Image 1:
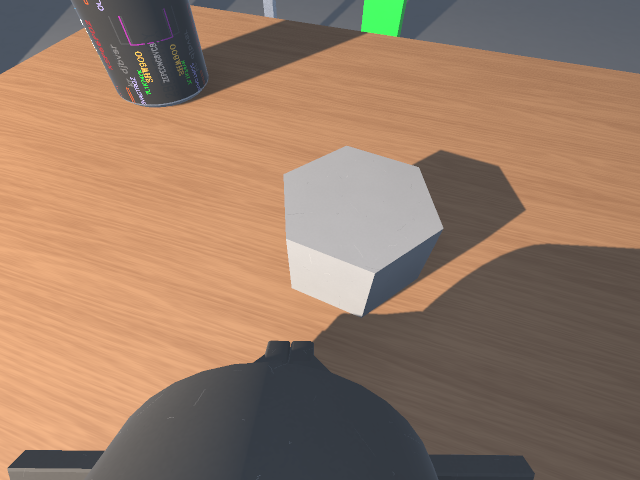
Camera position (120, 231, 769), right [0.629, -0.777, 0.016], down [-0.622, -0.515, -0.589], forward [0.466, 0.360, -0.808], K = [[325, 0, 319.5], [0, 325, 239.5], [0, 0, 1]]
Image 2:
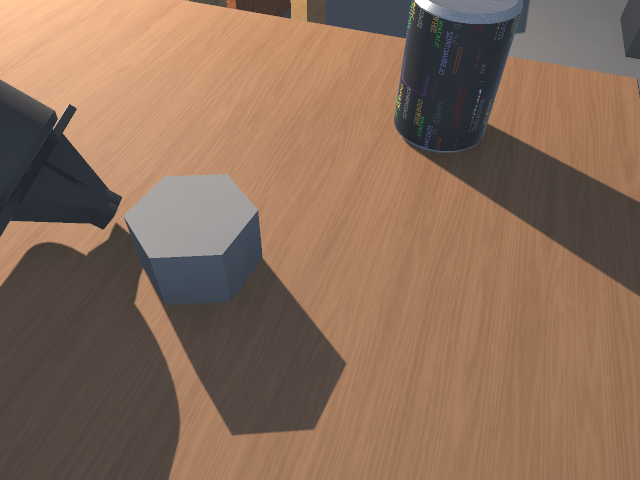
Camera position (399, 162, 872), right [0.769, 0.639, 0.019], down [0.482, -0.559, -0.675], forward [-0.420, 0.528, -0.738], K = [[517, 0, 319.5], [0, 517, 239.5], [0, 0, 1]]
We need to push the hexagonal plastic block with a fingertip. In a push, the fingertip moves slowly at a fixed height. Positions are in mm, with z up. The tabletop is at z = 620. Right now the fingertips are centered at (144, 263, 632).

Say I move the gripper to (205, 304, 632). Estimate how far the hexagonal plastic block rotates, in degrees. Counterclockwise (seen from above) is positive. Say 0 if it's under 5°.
-40
